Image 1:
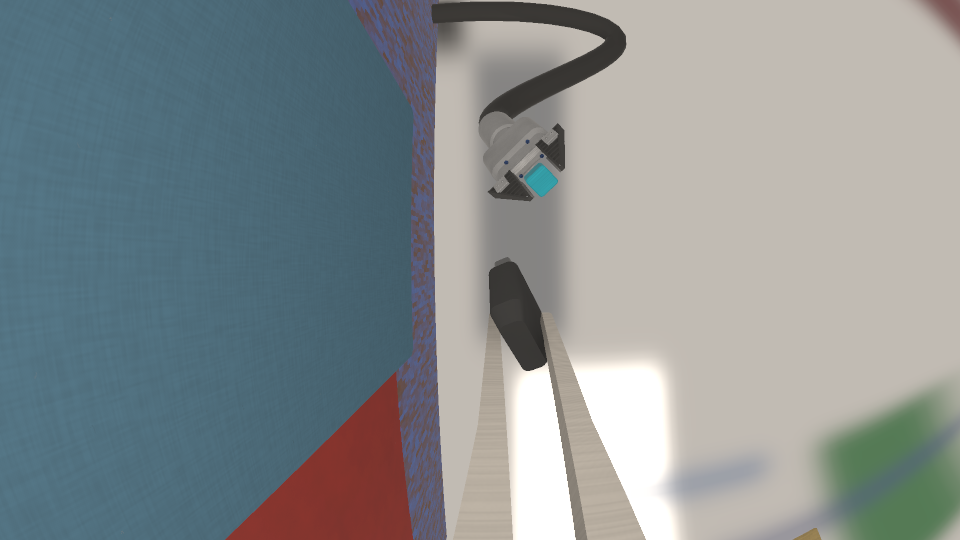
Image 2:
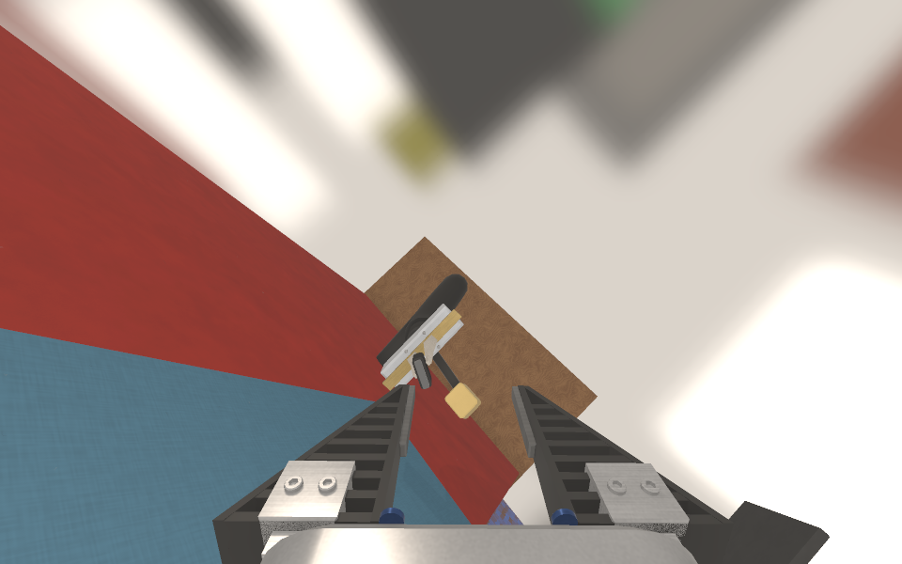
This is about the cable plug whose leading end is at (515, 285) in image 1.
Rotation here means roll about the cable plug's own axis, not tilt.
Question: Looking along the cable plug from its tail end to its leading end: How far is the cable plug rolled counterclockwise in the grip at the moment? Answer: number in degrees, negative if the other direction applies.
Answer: 26.7

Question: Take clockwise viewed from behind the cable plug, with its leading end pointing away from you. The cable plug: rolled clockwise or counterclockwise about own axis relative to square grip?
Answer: counterclockwise

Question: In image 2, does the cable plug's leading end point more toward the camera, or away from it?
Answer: toward

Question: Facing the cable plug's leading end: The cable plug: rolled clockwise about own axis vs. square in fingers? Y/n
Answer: yes
